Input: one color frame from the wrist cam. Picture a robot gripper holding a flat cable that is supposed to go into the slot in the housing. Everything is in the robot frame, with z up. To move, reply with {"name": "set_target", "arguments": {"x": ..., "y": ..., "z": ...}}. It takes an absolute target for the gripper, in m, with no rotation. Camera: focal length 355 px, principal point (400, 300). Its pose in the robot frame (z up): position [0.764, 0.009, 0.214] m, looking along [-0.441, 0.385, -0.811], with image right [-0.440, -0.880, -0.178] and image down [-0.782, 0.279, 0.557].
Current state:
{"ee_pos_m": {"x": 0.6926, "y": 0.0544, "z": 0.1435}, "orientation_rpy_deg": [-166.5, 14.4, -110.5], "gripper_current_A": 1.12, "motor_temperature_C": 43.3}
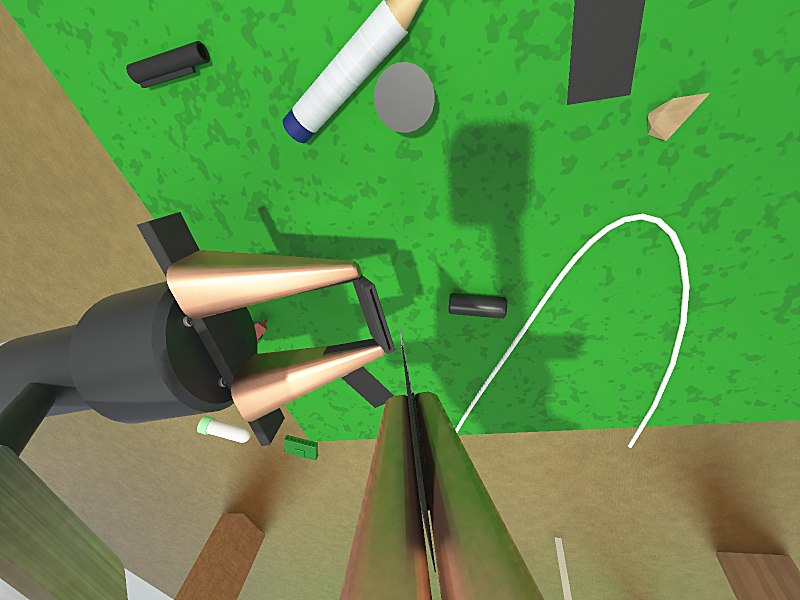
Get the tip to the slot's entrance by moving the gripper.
{"name": "set_target", "arguments": {"x": 0.6955, "y": 0.0691, "z": 0.1189}}
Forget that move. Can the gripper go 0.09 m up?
{"name": "set_target", "arguments": {"x": 0.6926, "y": 0.0544, "z": 0.2335}}
